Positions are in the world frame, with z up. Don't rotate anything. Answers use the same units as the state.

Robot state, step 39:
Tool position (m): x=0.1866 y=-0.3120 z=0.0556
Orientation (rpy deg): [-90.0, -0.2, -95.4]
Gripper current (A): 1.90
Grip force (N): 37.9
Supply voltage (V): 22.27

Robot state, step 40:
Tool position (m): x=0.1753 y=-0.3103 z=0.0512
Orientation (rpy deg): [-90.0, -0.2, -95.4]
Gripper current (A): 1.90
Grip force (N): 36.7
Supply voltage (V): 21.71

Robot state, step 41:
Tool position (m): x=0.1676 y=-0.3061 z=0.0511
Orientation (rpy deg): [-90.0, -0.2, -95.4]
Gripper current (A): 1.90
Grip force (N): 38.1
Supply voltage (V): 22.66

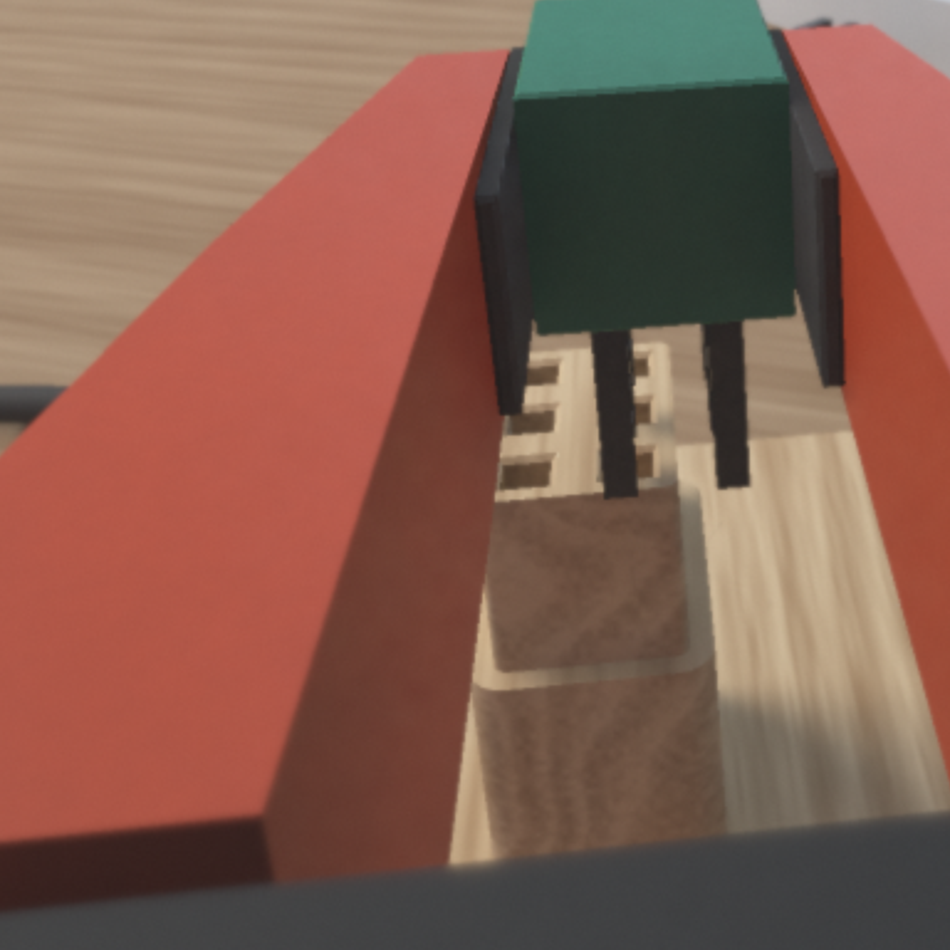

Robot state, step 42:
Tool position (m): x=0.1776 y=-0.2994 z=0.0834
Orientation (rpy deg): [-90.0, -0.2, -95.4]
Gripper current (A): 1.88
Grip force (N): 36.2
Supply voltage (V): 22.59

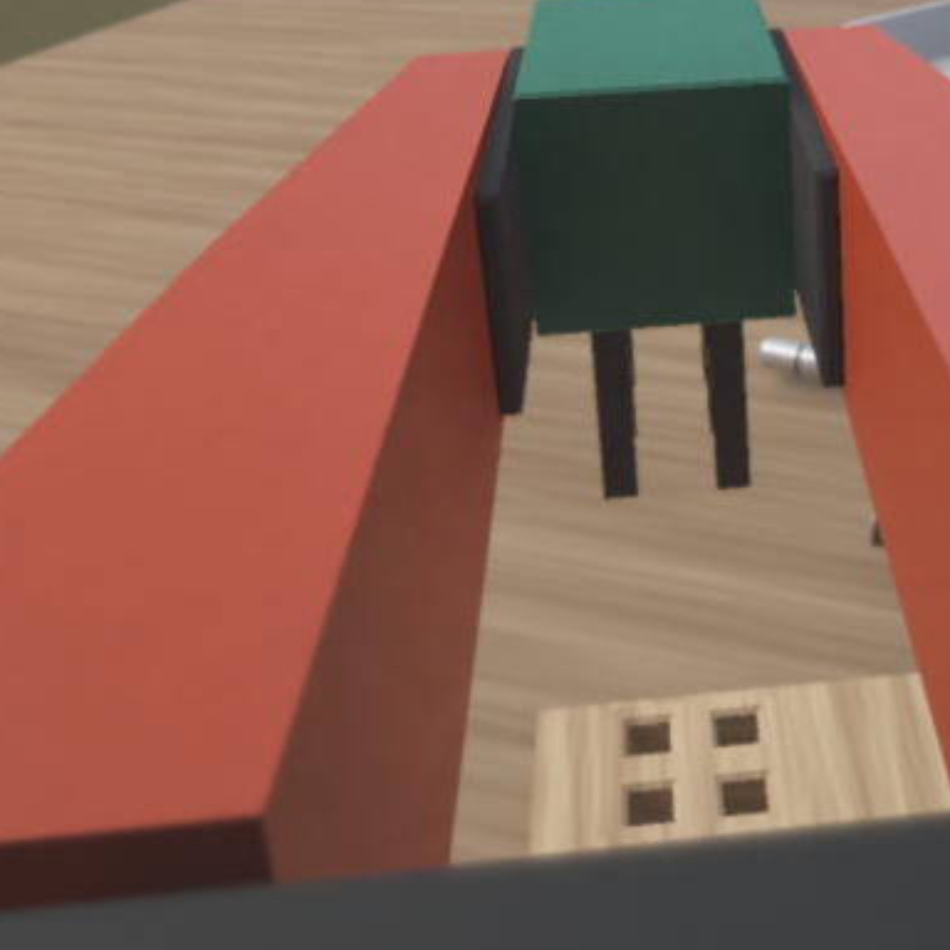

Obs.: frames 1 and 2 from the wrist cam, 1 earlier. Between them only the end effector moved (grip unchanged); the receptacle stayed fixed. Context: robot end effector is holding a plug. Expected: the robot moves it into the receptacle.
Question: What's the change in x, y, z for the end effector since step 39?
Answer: x=-0.0090 y=0.0126 z=0.0278
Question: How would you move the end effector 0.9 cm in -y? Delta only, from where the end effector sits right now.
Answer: x=0.0000 y=-0.0090 z=0.0000
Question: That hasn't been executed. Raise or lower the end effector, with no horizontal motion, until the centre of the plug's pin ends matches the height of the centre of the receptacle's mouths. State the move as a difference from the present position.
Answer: x=0.0000 y=0.0000 z=-0.0360
